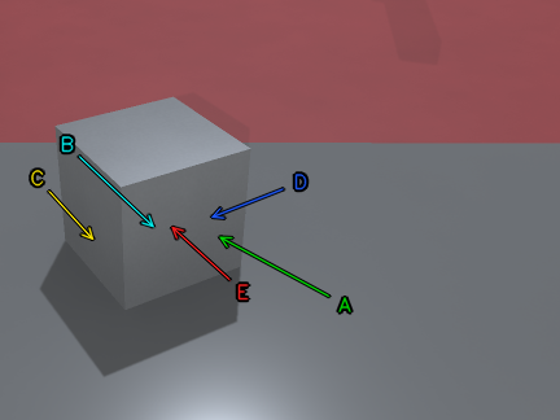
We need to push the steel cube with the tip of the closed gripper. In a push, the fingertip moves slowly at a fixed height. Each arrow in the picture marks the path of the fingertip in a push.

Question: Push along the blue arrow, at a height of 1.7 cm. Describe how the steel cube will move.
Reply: It slides, and turns clockwise by about 40° (seen from above).
